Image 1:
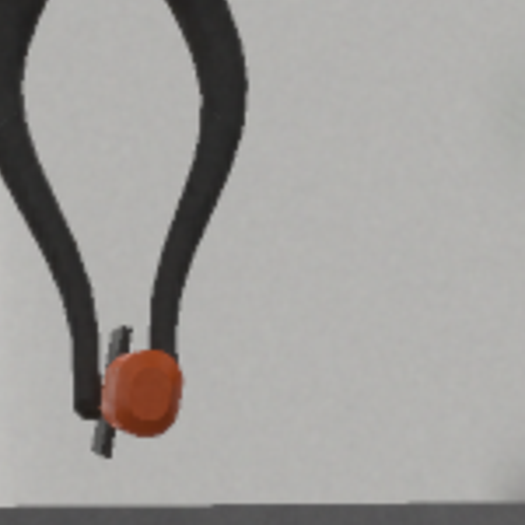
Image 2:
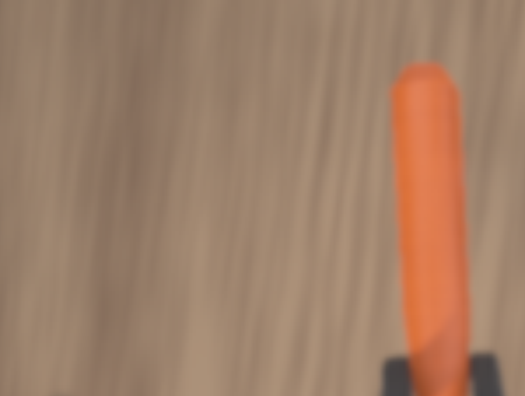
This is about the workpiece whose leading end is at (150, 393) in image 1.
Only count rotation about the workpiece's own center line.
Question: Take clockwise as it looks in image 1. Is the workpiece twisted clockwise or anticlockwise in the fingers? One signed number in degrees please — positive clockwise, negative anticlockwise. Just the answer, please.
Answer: 10.0
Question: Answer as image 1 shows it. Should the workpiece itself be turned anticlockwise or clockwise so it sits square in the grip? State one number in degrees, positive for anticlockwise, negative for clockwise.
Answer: 10.0
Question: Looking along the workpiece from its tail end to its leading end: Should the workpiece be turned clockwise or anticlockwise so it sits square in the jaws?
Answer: Clockwise
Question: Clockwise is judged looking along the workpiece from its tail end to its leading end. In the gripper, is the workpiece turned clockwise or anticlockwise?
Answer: Anticlockwise
